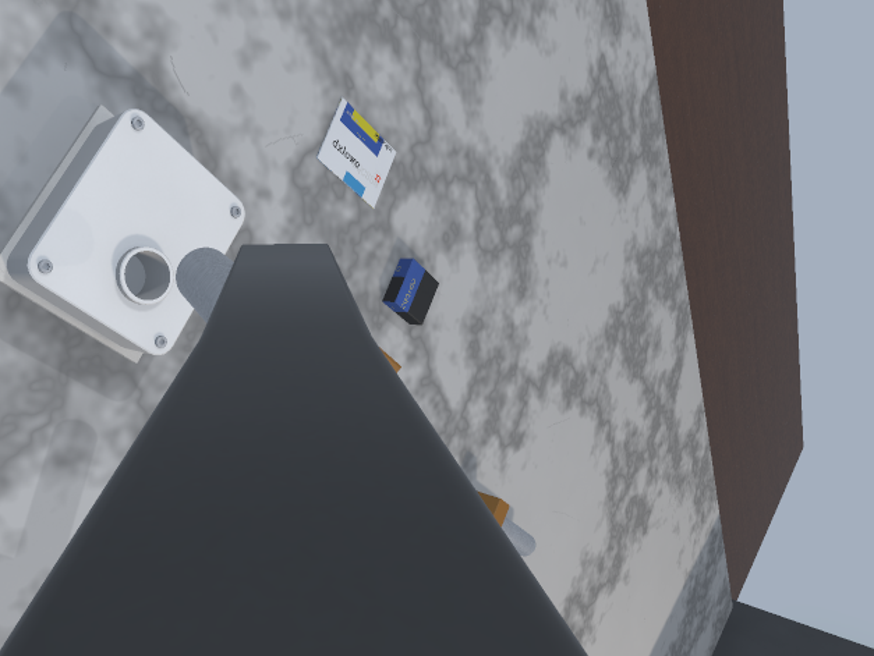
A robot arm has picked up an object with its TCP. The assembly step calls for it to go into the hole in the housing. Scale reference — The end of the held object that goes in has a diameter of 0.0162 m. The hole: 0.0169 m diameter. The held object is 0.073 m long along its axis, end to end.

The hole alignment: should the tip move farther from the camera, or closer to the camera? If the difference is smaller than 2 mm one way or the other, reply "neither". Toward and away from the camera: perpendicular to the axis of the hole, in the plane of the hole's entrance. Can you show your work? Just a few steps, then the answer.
Tip at [204, 276], hole at [147, 275]
Gap along the axis ≈ 47.6 mm
Pushed straight in, it lands at [132, 275]
Its miss has a component of 15.1 px closer to the camera
Scale that way ≈ 2.76 px/mm
Offset = 15.1 / 2.76 = 5.5 mm
=> Farther
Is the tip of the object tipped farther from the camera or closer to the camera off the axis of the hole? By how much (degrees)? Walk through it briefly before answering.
Tip at [204, 276]
10 mm back along its center line: [215, 286]
If it were straight, that would be at [223, 276]
The difference has a component of 7.0 px closer to the camera
At about 3.24 px/mm, that's 7.0 / 3.24 = 2.2 mm
Its tail end leans asin(2.2 / 10) = 13° that way, so its tip points farther from the camera
=> 13° farther
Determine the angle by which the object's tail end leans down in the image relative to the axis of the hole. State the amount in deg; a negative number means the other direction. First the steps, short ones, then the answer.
Tip at [204, 276]
10 mm back along its center line: [215, 286]
If it were straight, that would be at [223, 276]
The difference has a component of 10.4 px down in the image
At about 3.8 px/mm, that's 10.4 / 3.8 = 2.7 mm
Its tail end leans asin(2.7 / 10) = 16° that way, so its tip points up in the image
=> 16
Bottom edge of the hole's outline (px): [148, 300]
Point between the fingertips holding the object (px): [286, 348]
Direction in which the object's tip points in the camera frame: [-0.42, -0.40, 0.81]
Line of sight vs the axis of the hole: 25°
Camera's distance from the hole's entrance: 21.9 cm
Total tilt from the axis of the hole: 20°
